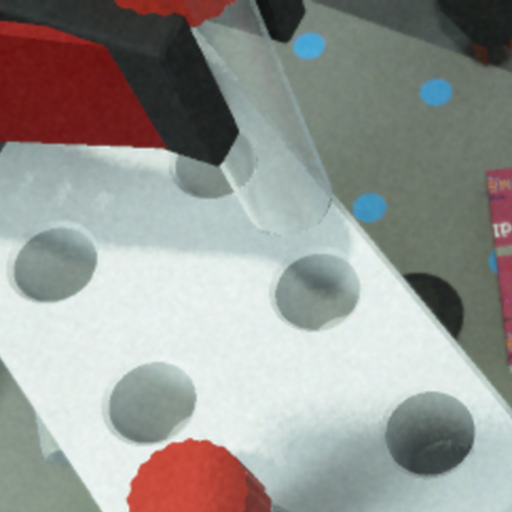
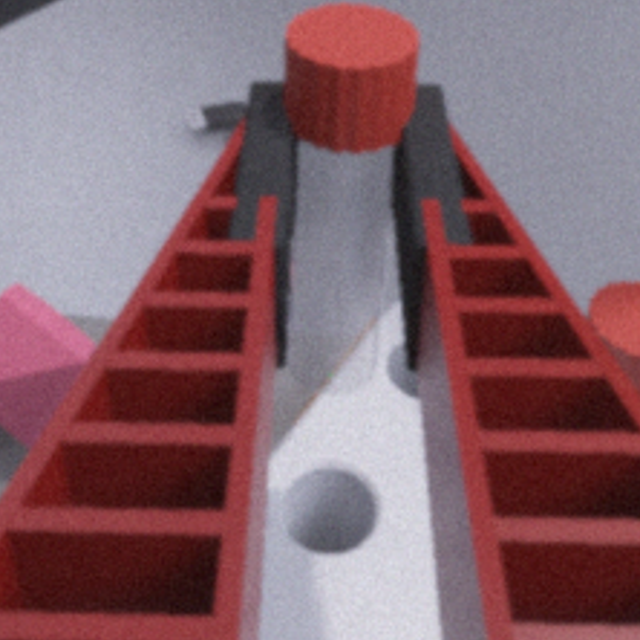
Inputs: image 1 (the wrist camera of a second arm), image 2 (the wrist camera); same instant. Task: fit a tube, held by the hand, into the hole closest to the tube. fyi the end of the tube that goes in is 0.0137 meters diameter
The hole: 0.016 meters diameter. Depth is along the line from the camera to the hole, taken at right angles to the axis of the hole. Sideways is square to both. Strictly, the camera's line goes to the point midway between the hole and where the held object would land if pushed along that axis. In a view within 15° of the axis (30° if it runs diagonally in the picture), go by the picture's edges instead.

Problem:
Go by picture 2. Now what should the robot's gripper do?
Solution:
Shift the tube 3.5 mm to the near side. Then slide it straight in.

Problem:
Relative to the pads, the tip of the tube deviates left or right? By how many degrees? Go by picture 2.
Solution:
1.4° left
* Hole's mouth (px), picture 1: [316, 288]
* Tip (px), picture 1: [290, 201]
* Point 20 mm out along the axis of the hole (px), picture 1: [286, 228]
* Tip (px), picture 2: [333, 363]
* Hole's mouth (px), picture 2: [328, 505]
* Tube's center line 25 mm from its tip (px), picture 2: [340, 238]
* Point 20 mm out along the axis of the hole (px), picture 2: [332, 423]
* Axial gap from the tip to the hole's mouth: 29.4 mm
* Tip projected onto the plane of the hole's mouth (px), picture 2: [328, 487]
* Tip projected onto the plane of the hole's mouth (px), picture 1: [333, 293]

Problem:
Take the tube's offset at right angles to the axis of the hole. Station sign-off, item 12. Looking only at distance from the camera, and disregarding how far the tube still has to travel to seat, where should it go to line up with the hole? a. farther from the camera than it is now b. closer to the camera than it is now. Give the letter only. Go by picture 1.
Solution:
a

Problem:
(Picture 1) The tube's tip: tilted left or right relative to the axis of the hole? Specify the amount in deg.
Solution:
0.6° right

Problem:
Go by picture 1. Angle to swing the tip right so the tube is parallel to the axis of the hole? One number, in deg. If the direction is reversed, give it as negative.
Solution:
-0.6
